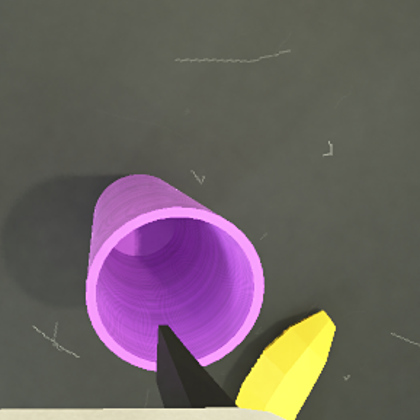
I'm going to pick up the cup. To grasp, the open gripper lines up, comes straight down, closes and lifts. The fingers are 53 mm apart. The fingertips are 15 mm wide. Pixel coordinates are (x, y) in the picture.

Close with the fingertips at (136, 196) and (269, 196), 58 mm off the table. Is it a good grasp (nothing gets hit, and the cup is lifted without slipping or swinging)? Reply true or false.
false
